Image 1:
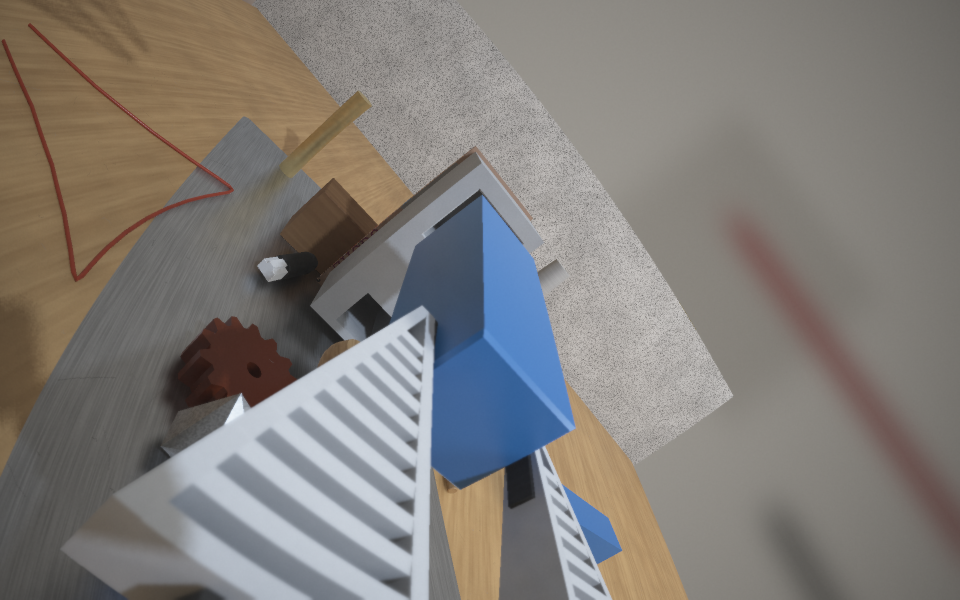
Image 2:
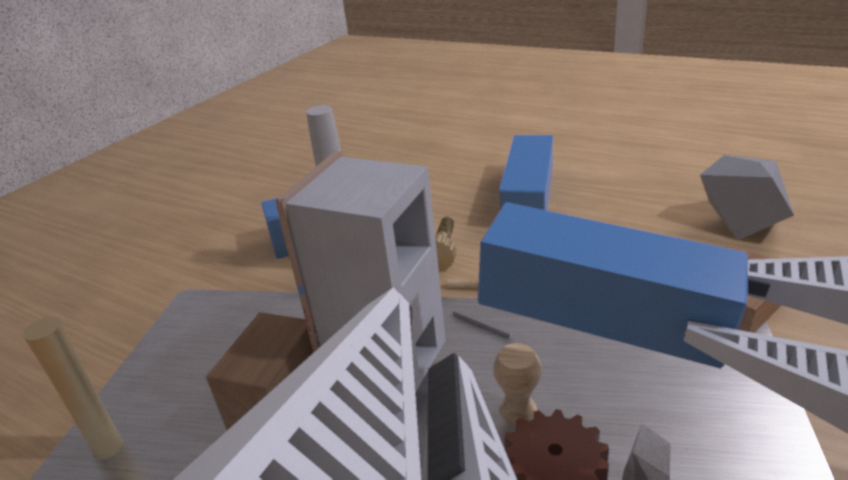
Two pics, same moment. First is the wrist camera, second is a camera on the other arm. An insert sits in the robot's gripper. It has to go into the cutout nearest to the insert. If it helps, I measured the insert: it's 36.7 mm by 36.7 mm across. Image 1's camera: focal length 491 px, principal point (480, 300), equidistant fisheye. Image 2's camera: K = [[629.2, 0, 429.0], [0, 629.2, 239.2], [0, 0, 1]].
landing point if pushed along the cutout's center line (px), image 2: (406, 238)
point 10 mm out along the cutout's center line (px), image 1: (474, 244)
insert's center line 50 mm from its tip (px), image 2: (593, 276)
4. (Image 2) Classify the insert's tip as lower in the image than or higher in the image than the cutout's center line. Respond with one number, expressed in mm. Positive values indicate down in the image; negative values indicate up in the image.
1.4
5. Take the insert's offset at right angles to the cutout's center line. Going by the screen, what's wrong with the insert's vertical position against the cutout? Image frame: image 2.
It's low
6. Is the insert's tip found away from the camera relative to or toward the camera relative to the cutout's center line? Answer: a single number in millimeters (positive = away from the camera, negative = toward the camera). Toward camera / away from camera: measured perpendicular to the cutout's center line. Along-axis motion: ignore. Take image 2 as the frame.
-7.9
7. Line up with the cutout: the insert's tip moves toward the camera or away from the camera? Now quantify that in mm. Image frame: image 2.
away, 7.9 mm
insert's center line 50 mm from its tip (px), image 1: (473, 304)
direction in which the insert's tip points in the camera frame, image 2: [-0.92, -0.22, 0.33]
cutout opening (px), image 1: (473, 238)
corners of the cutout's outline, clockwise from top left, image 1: (423, 234), (479, 190), (522, 243), (467, 284)
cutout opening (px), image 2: (413, 236)
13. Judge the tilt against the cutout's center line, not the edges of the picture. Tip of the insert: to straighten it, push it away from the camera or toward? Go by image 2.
Away
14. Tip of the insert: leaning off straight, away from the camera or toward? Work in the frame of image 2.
Toward
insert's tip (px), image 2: (490, 252)
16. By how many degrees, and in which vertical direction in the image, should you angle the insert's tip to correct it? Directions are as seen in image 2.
4.0° down
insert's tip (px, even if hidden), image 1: (474, 251)
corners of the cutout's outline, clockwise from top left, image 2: (424, 189), (430, 247), (402, 285), (393, 224)
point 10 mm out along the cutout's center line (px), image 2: (430, 239)
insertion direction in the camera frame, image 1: [-0.07, -0.40, 0.91]
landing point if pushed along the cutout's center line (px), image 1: (469, 224)
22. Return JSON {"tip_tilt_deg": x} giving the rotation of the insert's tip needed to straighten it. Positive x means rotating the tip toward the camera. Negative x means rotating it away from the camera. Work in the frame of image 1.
{"tip_tilt_deg": -2.7}
